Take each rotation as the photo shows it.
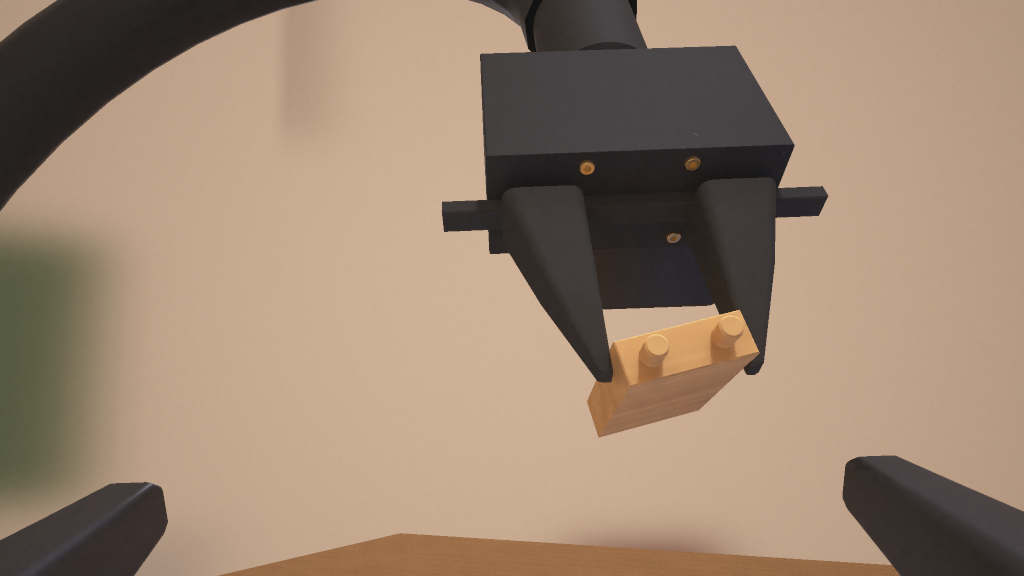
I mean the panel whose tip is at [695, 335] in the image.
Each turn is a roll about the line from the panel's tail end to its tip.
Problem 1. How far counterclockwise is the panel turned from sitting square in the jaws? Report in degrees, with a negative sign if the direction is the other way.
11.7
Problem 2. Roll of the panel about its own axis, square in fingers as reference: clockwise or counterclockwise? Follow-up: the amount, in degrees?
11.7° counterclockwise
